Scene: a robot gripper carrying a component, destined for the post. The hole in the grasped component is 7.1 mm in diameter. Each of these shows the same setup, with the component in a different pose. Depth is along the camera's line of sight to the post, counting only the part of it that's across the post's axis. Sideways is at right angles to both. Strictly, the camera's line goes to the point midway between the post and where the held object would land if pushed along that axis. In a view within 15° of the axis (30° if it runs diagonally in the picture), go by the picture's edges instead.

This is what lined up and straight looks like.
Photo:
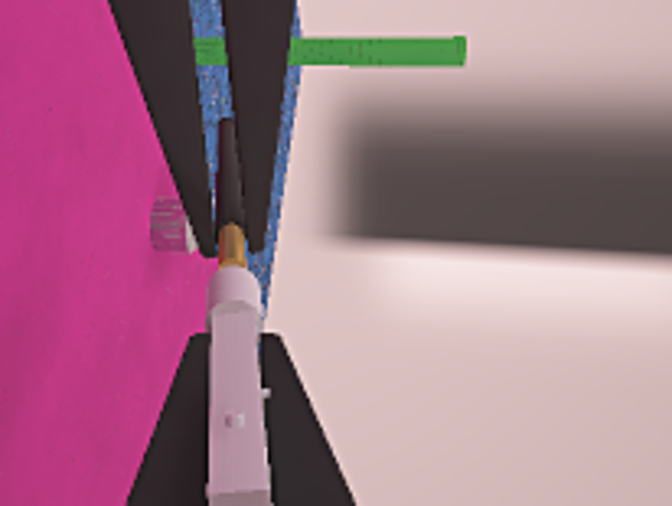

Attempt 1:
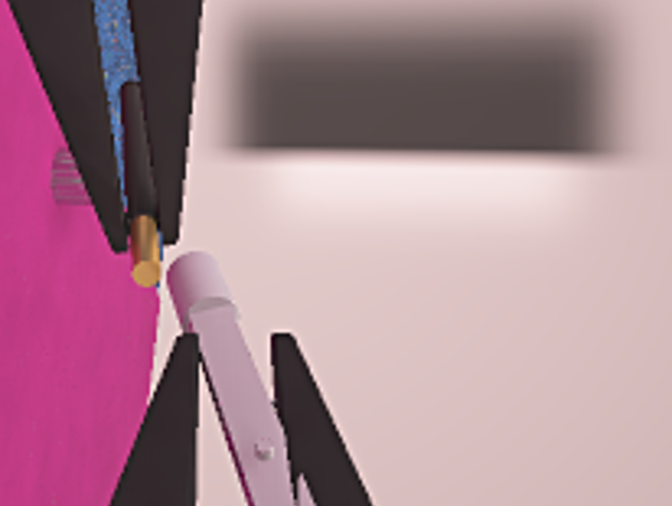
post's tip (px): [147, 273]
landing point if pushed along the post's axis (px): [191, 269]

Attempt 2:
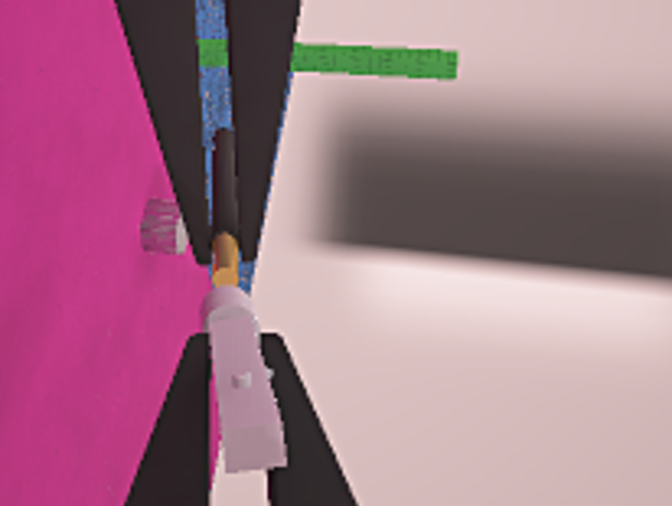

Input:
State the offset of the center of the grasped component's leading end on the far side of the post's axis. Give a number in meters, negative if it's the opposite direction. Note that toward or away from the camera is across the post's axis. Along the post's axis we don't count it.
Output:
-0.0021
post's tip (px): [225, 280]
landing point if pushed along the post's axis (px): [225, 272]

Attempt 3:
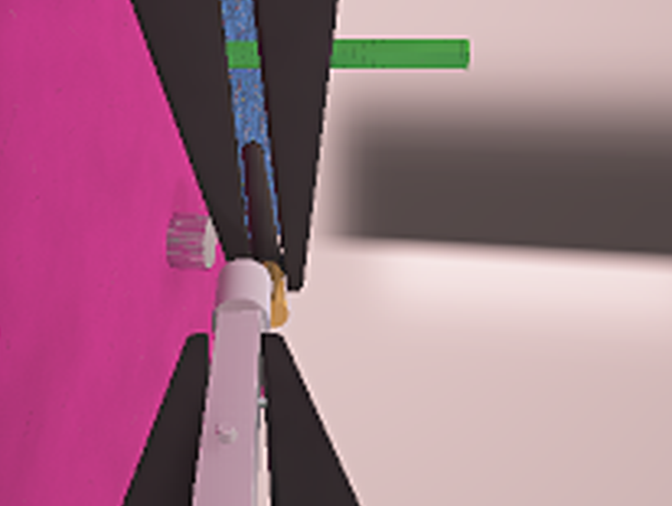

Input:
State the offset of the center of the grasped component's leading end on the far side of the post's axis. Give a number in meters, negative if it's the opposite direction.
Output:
-0.0108
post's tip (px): [274, 314]
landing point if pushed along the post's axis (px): [243, 272]

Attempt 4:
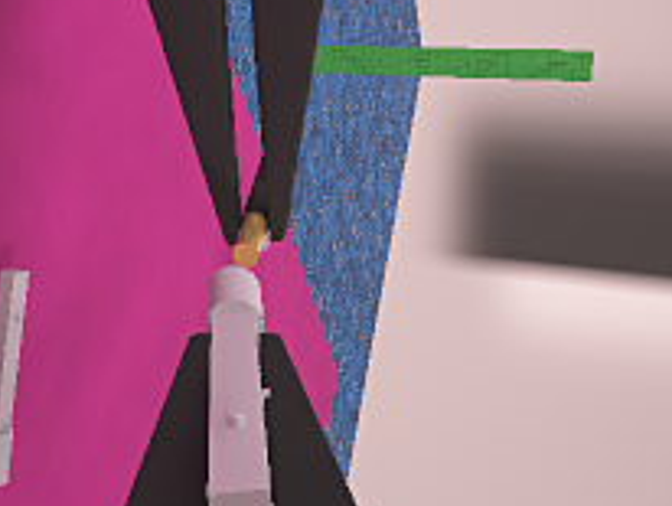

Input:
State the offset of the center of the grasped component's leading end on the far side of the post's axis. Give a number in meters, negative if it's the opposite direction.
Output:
-0.0022
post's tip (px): [245, 255]
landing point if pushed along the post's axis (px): [246, 246]

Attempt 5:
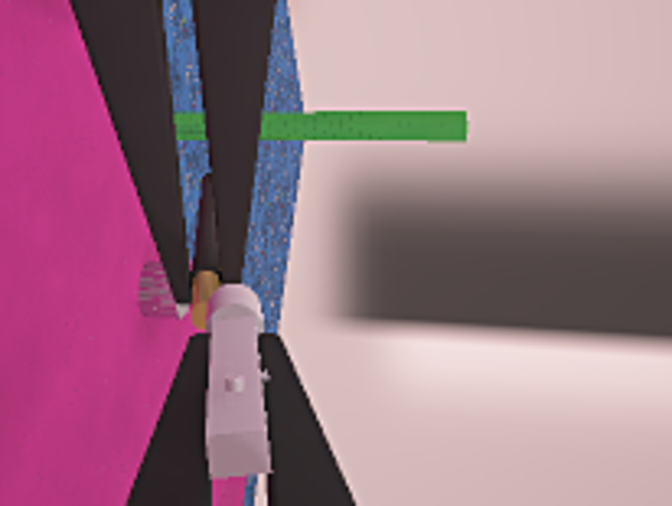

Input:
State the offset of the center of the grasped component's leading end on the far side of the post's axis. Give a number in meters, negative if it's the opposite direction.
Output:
-0.0034
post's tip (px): [204, 316]
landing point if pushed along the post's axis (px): [233, 302]

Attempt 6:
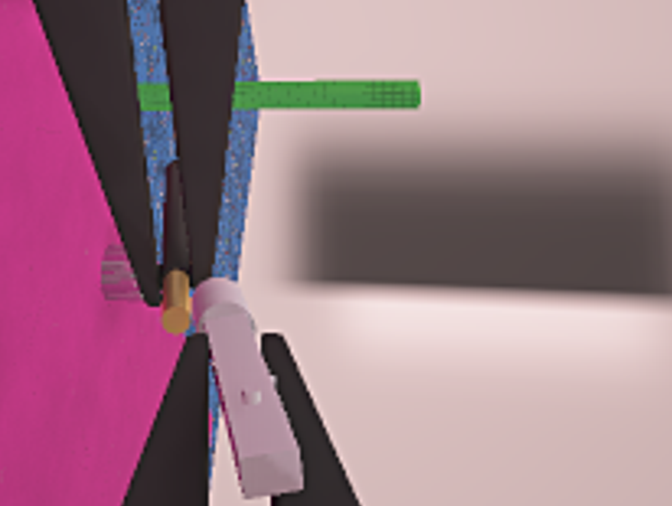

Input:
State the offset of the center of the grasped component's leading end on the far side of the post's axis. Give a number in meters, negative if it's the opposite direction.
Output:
-0.0037
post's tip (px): [176, 320]
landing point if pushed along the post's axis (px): [217, 302]

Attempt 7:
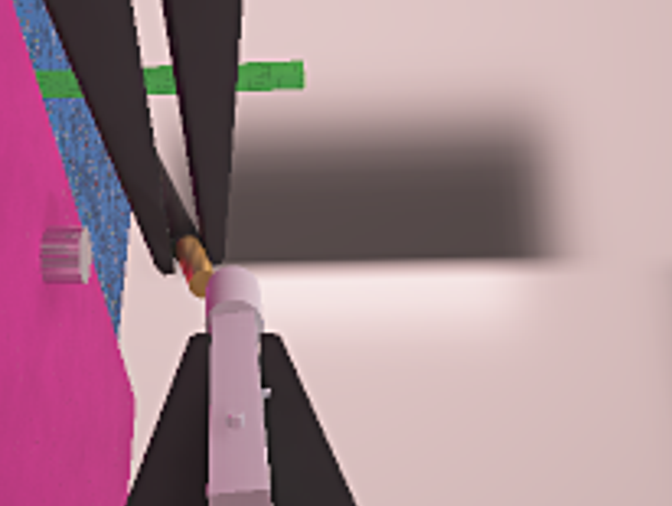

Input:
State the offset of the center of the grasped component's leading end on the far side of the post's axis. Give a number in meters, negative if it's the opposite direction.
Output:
0.0040
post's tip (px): [203, 284]
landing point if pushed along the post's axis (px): [231, 288]
